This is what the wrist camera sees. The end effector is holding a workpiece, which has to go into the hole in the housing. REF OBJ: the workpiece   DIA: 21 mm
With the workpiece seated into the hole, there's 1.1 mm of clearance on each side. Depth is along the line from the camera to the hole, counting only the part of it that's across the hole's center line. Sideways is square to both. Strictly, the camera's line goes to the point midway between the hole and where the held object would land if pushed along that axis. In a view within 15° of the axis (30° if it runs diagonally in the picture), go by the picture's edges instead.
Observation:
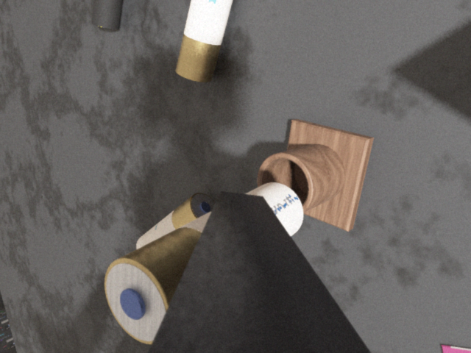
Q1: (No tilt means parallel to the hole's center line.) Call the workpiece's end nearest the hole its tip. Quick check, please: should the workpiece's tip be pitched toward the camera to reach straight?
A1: Yes
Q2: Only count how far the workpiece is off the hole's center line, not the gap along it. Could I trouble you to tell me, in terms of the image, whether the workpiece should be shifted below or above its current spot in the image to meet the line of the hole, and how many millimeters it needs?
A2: Above, 7.8 mm
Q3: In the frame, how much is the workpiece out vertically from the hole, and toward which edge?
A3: 7.8 mm, toward the bottom edge
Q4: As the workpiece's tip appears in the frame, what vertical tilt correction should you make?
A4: Tip tilted down
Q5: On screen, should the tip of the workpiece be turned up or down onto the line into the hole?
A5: down
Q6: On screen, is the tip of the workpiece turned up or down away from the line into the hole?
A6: up
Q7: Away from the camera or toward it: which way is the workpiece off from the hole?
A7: toward
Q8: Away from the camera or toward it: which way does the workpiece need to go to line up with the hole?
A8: away
